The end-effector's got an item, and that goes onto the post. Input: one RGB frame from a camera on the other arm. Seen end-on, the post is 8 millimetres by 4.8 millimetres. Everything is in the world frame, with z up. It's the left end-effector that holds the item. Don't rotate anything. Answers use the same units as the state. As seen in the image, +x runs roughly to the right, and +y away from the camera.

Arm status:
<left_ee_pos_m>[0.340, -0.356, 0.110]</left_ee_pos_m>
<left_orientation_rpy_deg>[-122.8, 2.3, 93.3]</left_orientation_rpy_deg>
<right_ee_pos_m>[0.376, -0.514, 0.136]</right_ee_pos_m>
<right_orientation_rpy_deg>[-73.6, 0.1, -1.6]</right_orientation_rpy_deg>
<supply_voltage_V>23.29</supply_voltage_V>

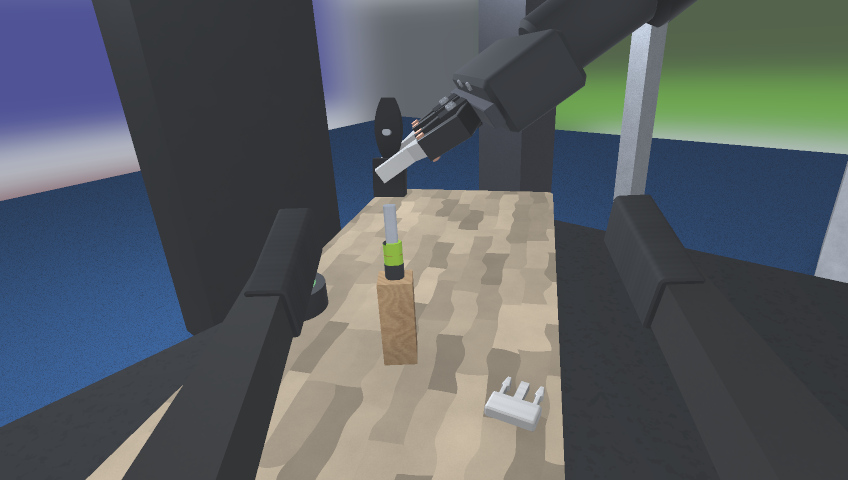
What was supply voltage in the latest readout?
23.29 V
